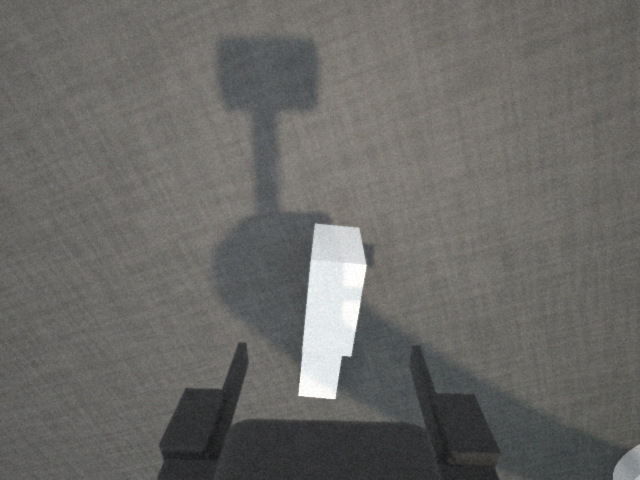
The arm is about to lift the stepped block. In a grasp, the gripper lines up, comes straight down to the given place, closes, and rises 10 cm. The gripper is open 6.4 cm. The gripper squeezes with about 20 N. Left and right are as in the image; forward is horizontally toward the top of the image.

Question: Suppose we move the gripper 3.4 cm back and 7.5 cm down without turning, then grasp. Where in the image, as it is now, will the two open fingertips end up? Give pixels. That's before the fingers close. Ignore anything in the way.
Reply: (277, 311) and (380, 312)

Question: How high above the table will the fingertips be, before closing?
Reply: 3.0 cm

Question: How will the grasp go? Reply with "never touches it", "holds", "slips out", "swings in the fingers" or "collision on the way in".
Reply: holds
